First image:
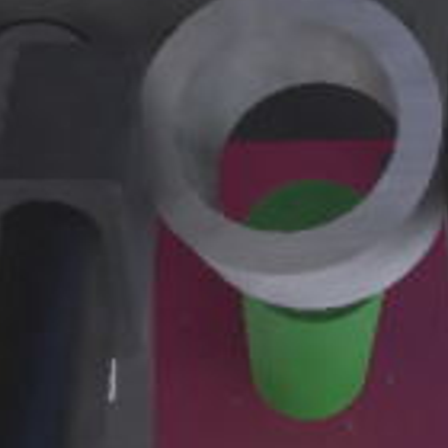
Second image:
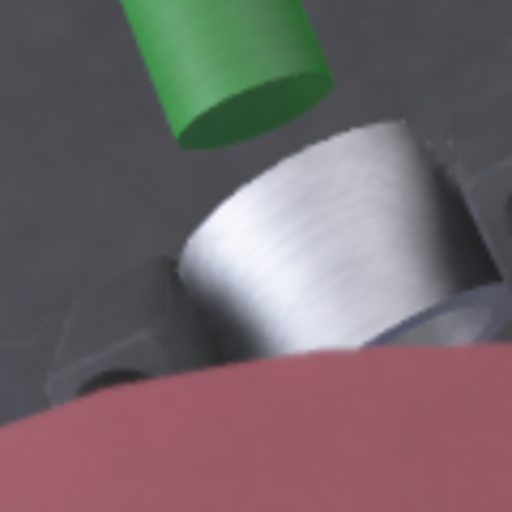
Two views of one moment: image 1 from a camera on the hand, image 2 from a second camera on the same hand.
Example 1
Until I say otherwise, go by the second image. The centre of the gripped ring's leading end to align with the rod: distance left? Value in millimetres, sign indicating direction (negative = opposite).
0.5
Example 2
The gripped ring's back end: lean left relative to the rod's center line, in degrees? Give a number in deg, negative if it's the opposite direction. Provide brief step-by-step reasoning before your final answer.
Leading end at (302, 207)
10 mm back along its center line: (359, 301)
If it were straight, that would be at (345, 311)
The difference has a component of 16.6 px right
At about 11.68 px/mm, that's 16.6 / 11.68 = 1.4 mm
Its back end leans asin(1.4 / 10) = 8° that way, so its leading end points left
Answer: -8
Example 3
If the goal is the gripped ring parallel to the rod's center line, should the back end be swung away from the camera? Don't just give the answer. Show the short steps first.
If it were straight, the gripped ring would be seen about 77° from end-on
It's seen about 70° from end-on
Its back end leans 77 - 70 = 7° toward the camera, so its leading end points away from the camera
Answer: yes
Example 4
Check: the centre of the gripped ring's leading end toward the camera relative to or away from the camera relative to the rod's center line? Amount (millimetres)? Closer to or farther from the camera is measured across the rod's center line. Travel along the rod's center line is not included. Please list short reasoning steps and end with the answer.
The second image: leading end at (302, 207), rod at (256, 111)
The first image: leading end at (314, 175), rod at (314, 249)
Let g be the gap along the axis, d the offset away from the second image's camera, and s the offset to the right in the second image
s ≈ 0.5 mm
In the second image it looks 9.2 mm out along the axis: 0.96 g + 0.28 d = 9.2
In the first image it looks 6.8 mm out along the axis: 0.3 g + 0.95 d + 0.05 s = 6.8
Solving: g = 8.3 mm, d = 4.5 mm
Answer: away, 4.5 mm
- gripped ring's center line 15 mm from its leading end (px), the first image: (288, 128)
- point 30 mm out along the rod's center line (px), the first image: (320, 129)
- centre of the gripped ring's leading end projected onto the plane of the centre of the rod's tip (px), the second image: (267, 122)
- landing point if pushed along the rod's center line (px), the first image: (313, 205)
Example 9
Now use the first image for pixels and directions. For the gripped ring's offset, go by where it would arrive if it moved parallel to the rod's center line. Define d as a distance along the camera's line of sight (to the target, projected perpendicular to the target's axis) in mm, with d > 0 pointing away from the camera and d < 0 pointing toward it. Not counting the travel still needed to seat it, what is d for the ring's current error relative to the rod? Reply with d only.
4.5
